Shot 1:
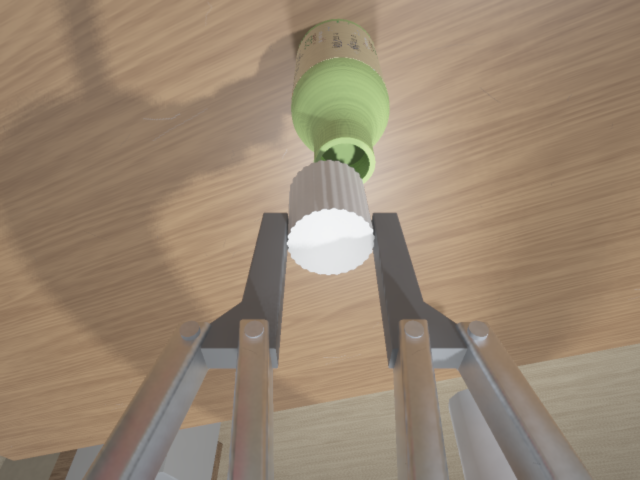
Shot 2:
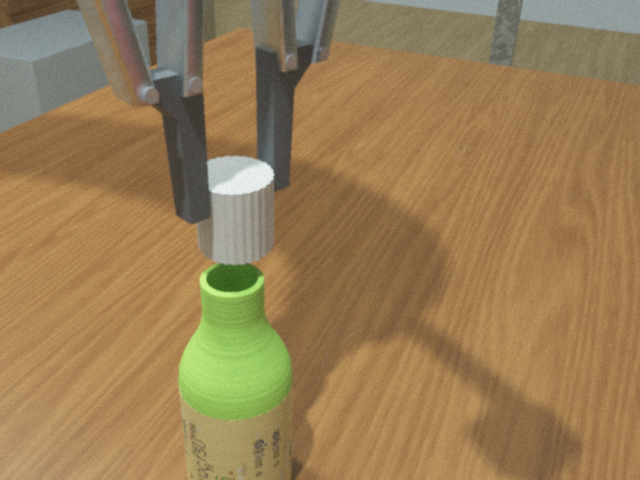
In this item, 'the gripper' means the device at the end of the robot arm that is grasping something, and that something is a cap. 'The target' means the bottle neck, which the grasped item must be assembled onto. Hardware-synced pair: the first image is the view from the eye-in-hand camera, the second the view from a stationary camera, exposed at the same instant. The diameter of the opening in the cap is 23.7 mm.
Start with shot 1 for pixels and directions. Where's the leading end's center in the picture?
[326, 193]
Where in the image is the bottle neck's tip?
[344, 165]
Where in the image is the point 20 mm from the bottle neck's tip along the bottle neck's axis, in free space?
[347, 198]
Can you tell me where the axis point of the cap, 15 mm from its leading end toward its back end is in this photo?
[329, 218]
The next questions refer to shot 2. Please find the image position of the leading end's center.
[236, 242]
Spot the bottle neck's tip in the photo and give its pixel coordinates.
[232, 277]
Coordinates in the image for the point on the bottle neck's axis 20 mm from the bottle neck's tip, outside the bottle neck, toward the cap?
[230, 229]
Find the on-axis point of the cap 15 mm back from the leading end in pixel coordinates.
[234, 207]
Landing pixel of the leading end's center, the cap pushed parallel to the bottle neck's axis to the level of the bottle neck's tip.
[236, 264]
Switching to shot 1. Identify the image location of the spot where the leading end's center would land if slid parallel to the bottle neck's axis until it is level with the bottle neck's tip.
[326, 178]
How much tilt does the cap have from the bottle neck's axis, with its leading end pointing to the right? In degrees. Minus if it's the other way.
-2
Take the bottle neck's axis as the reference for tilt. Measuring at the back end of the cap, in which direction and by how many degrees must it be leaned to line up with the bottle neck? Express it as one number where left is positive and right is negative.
+2°
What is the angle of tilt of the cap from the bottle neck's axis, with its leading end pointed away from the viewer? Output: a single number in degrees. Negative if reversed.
2
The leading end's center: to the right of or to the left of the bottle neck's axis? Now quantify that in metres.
0.0069 m left
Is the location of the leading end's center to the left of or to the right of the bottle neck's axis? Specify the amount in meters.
0.0069 m left
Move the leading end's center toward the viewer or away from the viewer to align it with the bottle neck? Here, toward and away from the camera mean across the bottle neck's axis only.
Toward
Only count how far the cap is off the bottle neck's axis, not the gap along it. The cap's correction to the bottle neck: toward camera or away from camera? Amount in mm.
Toward camera, 5.1 mm.
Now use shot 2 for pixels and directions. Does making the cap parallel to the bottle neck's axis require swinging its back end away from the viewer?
Yes
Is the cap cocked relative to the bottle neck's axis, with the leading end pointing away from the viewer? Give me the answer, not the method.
Yes
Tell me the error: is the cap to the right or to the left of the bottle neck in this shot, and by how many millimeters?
To the right, 1.9 millimeters
